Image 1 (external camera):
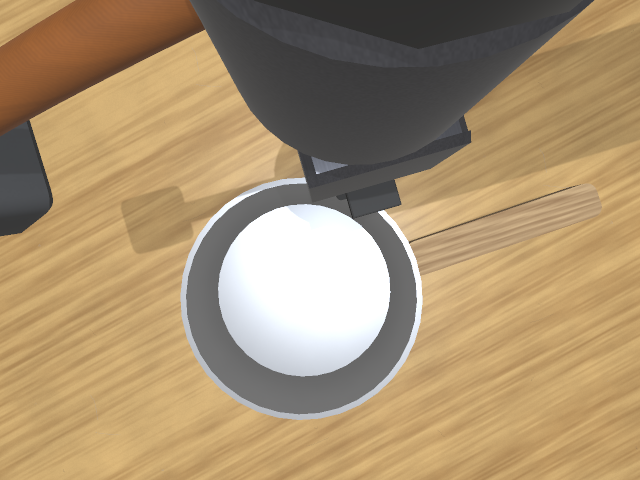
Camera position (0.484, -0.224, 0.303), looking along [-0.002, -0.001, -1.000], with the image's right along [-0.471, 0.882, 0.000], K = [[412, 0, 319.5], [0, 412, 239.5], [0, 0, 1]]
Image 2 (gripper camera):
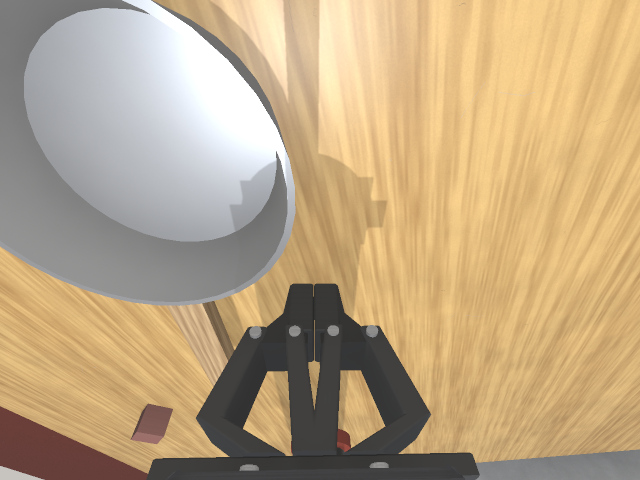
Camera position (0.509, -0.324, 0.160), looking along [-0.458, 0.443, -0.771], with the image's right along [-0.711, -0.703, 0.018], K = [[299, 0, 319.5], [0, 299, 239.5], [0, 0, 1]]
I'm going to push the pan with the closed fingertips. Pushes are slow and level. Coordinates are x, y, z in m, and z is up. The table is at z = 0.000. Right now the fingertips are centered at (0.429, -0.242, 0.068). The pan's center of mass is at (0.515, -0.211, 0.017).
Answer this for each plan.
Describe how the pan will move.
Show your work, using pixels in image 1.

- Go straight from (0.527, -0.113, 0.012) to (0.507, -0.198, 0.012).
Center of mass: (315, 288)
Path: (430, 369) to (337, 286)
Looking along the push, its line passes 0.011 m right of the center of mass.
Pushing on the right turns it counterclockwise.
Answer: It slides, and turns counterclockwise by about 25° (seen from above).
